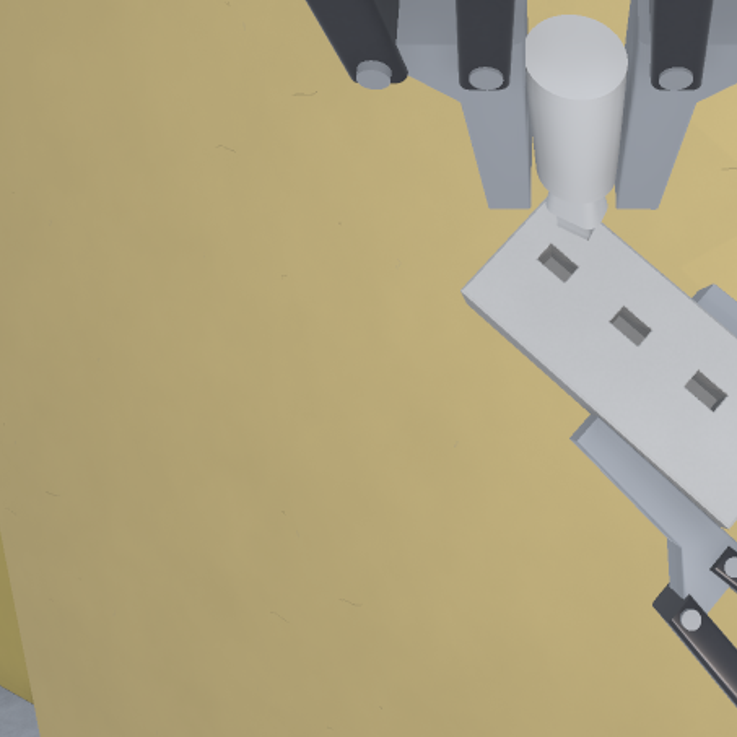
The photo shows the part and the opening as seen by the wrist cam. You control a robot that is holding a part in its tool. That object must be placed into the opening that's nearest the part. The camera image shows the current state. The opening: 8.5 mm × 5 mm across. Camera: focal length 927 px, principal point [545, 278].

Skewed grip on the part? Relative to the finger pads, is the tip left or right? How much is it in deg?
1.7° right
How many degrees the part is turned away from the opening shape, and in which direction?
14.4° counterclockwise
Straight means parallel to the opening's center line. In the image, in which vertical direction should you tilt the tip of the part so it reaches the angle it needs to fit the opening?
Up
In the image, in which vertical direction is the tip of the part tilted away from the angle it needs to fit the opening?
Down
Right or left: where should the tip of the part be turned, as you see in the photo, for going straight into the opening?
left
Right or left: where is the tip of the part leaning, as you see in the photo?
right
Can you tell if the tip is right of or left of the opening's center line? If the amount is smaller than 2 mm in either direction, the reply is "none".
right
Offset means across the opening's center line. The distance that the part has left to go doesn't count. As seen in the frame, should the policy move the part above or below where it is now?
Below
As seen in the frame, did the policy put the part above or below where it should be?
Above
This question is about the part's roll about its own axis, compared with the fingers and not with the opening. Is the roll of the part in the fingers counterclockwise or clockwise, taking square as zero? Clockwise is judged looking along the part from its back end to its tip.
clockwise
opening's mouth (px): [557, 262]
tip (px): [576, 226]
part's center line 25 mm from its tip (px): [576, 183]
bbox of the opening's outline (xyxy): [536, 243, 578, 282]
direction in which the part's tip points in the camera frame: [0.04, 0.27, 0.96]
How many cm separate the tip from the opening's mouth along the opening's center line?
Unclear when looking along the axis: about 0.10 to 2.30 cm. A look from the side would settle it.
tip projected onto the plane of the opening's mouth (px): [575, 245]
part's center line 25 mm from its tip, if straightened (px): [580, 191]
